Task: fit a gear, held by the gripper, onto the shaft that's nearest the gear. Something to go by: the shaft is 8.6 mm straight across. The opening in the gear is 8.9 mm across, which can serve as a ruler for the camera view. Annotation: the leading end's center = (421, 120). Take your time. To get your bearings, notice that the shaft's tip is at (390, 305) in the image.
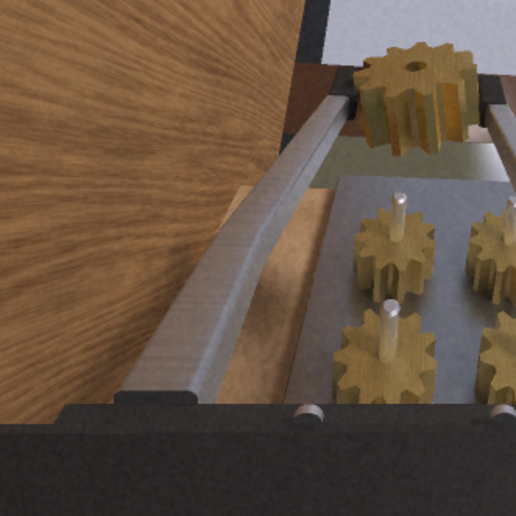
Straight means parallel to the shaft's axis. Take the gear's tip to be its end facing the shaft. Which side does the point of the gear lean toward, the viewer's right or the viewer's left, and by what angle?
The viewer's right, 10°
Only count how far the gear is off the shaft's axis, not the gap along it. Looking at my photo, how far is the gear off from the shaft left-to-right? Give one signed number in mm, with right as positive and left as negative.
+6.5 mm
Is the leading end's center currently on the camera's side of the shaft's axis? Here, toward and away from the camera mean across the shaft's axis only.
No
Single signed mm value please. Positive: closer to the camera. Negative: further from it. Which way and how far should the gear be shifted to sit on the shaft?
2.5
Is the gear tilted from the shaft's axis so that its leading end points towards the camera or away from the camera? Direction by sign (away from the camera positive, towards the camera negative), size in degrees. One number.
-3
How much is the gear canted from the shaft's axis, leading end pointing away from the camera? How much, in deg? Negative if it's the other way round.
-3
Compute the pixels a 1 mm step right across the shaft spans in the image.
2.3
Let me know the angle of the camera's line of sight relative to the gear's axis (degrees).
59°
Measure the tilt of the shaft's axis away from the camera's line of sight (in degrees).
39°
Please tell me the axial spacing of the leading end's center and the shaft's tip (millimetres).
93.9 mm
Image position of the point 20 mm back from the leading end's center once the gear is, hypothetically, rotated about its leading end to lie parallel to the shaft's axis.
(425, 75)
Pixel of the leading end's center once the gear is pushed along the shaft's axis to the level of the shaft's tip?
(405, 300)
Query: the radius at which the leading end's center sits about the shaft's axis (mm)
7.0 mm
